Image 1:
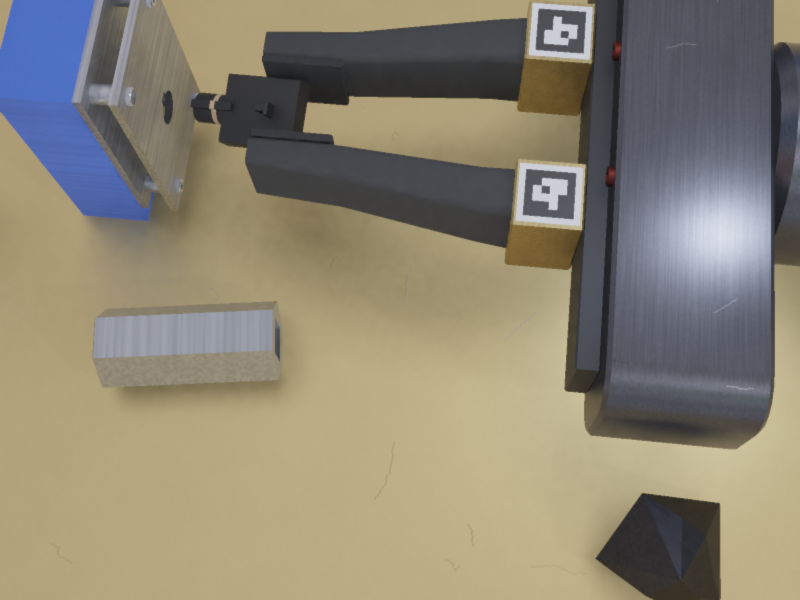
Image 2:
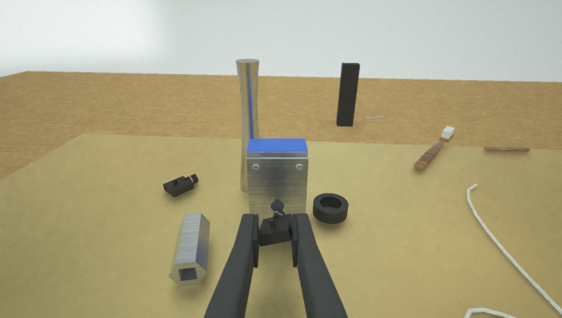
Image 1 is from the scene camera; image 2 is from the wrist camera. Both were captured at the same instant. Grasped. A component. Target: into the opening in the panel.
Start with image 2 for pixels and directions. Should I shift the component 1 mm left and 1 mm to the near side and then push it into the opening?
No. Tilt the component's rear end 7 degrees right and 12 degrees to the far side, pivoting on its tip. Turn it 16 degrees clockwise, as seen from its rear end. Then make that move, and slide it straight in.
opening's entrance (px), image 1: (168, 107)
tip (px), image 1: (199, 107)
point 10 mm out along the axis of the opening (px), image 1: (205, 110)
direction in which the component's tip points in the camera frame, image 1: [-0.95, -0.14, 0.29]
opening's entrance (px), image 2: (277, 206)
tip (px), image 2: (279, 214)
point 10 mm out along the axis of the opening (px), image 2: (277, 215)
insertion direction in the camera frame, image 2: [-0.02, -0.46, 0.89]
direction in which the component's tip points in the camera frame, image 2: [0.10, -0.27, 0.96]
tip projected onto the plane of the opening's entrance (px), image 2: (279, 207)
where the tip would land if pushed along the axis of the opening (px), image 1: (169, 104)
